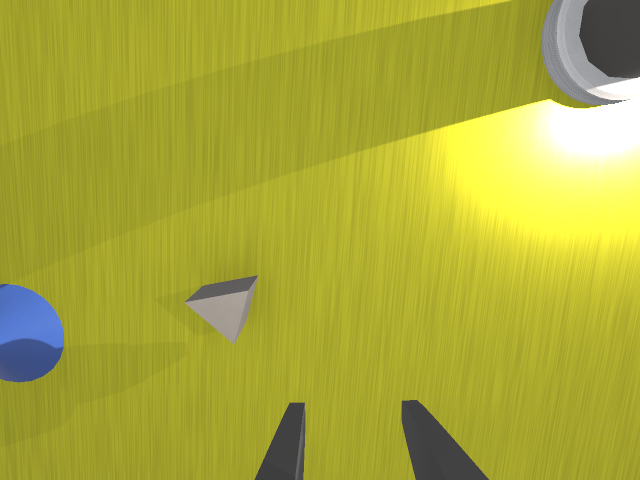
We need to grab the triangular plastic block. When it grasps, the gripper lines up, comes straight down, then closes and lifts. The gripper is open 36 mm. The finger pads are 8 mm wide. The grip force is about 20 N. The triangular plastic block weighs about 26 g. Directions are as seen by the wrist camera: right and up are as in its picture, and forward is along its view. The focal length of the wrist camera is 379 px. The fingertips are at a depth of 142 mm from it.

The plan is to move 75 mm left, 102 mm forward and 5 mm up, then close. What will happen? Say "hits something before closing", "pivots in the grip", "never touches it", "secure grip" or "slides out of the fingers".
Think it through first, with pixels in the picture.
Open fingertips: (194, 332) and (250, 331)
Their height above the table: 45 mm
Way in: clear.
Between the pads: nothing. They close 5 mm short of it.
Answer: never touches it
